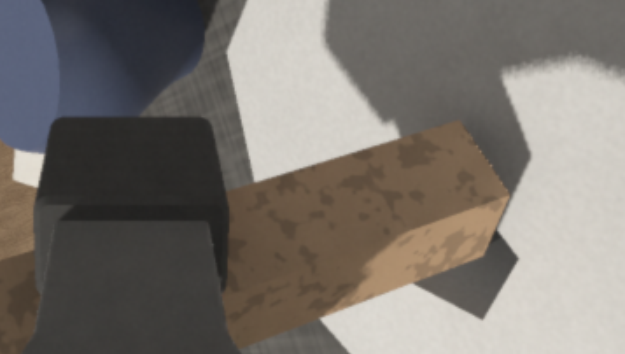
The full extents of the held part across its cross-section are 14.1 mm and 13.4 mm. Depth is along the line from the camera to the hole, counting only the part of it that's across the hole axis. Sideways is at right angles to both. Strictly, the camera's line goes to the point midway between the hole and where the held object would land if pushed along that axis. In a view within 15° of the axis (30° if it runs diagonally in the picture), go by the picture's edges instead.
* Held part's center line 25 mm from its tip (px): (255, 253)
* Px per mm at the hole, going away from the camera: 7.3
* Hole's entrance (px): (452, 249)
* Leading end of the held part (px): (461, 183)

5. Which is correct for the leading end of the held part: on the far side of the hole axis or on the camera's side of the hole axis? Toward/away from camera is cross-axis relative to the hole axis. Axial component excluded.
Camera's side
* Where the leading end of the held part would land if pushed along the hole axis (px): (470, 179)
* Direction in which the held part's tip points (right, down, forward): [0.90, -0.21, 0.38]
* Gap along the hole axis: 1.5 mm

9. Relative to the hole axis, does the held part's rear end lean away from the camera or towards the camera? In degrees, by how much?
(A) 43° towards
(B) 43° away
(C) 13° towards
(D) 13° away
D

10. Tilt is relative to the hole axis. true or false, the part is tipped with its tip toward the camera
true
